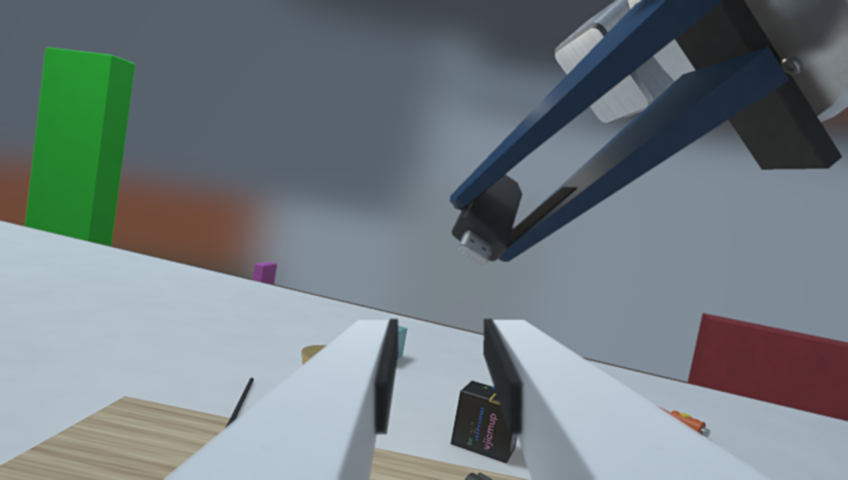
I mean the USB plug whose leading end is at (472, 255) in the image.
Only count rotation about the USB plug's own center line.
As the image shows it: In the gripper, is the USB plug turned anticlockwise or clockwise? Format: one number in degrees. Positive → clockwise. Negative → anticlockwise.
-17
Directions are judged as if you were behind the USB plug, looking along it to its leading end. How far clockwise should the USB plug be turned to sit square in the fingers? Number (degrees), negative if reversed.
-17
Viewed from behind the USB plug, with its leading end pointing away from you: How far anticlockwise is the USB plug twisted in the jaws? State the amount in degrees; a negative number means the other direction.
-17
